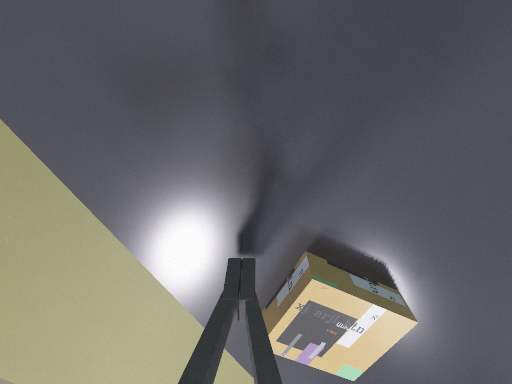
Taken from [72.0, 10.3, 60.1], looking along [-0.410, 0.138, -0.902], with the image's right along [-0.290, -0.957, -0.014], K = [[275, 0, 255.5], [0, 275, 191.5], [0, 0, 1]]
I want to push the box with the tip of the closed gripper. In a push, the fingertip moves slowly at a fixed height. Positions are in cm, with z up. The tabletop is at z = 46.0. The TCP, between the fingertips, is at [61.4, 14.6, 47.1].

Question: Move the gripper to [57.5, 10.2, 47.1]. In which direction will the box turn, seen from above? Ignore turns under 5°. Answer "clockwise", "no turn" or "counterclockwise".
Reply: clockwise

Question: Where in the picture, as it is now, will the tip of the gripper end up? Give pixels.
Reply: [325, 299]

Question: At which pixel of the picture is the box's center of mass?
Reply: [330, 319]
